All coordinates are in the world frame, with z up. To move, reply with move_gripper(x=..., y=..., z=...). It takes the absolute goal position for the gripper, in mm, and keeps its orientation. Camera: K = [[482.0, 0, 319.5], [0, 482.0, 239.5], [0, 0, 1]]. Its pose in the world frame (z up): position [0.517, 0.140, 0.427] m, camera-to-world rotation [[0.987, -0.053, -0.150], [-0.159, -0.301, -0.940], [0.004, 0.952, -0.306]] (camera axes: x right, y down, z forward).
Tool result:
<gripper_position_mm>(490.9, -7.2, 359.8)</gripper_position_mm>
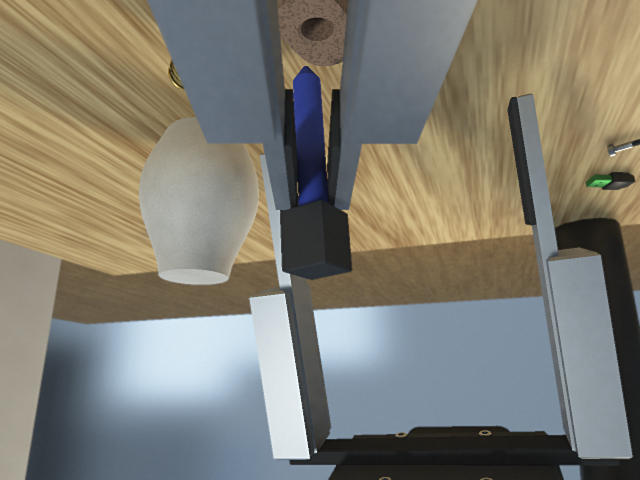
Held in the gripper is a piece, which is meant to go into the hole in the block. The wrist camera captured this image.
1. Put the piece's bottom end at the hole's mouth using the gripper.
move_gripper(x=495.2, y=-5.7, z=346.2)
